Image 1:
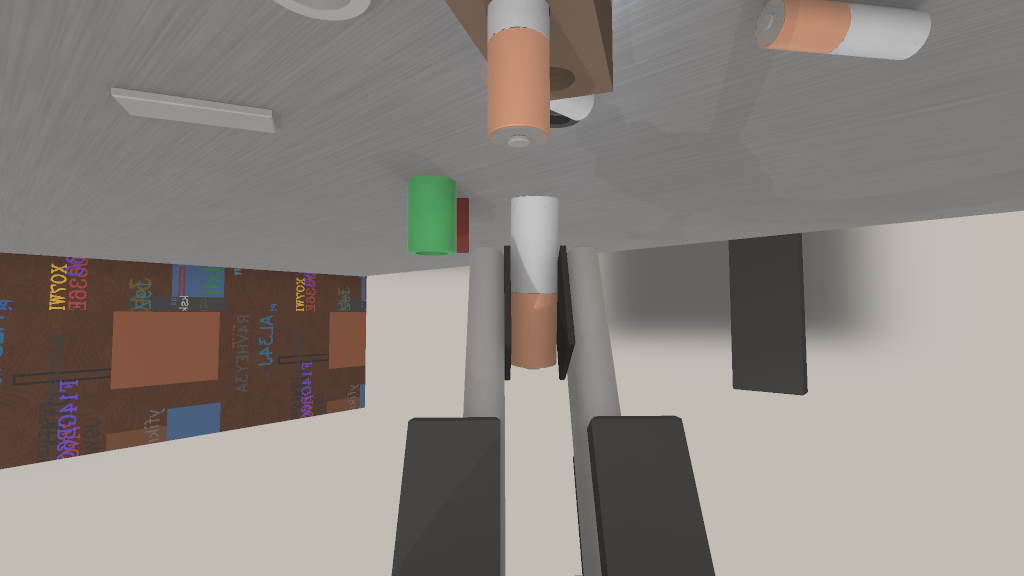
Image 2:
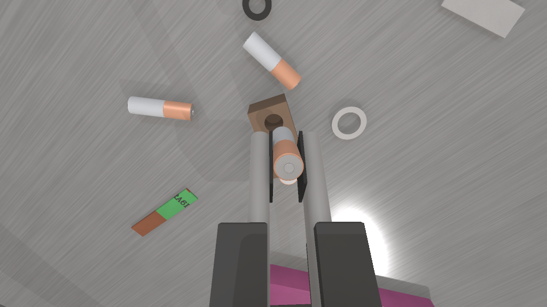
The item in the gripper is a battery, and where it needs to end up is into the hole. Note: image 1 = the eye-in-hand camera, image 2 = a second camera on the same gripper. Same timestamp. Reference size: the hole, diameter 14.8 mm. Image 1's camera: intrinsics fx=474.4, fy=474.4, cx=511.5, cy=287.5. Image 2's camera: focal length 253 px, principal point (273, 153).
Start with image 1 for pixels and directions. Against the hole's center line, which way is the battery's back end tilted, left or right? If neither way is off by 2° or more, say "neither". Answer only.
neither
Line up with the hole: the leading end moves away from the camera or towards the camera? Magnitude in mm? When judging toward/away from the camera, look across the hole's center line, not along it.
2 mm towards
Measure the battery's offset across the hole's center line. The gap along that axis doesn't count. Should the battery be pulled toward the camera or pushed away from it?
pulled
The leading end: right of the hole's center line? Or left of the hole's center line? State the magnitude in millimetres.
5 mm left
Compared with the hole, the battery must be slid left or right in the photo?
Right
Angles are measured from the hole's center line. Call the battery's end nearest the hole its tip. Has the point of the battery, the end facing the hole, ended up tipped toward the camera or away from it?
Toward the camera
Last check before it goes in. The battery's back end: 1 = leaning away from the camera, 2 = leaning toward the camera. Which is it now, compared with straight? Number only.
1
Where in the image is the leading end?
(534, 198)
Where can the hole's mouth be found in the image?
(550, 80)
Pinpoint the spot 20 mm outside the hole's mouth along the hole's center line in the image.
(550, 145)
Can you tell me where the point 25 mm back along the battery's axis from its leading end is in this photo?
(533, 281)
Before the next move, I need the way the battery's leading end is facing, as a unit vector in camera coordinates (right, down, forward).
[0.01, -1.00, -0.04]
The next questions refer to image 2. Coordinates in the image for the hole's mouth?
(273, 123)
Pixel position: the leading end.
(281, 136)
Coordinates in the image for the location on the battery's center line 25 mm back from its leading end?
(284, 149)
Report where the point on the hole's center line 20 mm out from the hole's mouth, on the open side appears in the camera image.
(274, 132)
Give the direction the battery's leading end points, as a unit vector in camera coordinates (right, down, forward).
[-0.03, -0.35, 0.94]
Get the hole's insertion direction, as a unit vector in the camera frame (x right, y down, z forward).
[-0.02, -0.44, 0.90]
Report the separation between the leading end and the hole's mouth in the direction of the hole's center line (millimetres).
35
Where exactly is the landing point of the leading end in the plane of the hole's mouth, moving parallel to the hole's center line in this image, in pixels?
(279, 119)
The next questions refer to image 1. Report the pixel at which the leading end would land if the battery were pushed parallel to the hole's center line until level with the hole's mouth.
(534, 84)
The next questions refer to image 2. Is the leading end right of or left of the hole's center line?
Right
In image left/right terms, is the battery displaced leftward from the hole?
No
